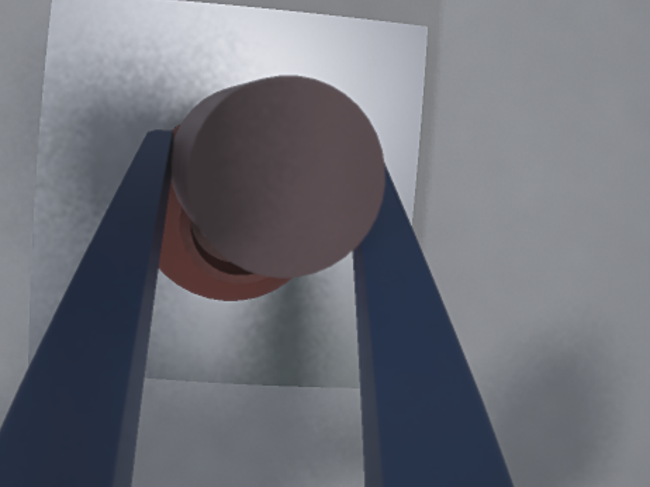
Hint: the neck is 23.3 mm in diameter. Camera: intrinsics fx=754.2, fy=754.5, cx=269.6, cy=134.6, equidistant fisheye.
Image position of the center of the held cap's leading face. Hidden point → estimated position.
(248, 164)
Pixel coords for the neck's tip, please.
(241, 225)
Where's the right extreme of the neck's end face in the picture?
(300, 224)
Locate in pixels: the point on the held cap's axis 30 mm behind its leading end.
(286, 176)
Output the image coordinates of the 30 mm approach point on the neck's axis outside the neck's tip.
(255, 252)
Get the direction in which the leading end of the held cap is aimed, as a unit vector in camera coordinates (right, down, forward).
[-0.21, -0.02, 0.98]
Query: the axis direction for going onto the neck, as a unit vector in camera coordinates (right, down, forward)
[-0.11, -0.01, 0.99]
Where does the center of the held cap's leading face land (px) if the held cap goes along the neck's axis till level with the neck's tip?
(246, 163)
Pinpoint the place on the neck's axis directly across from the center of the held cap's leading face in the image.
(243, 228)
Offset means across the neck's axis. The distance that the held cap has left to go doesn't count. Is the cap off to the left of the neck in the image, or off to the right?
It's off to the right.
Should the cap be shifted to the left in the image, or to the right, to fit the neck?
It should be shifted to the left.
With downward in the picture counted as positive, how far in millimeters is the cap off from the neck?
-11.7 mm
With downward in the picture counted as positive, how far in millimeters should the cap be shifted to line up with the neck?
+11.7 mm
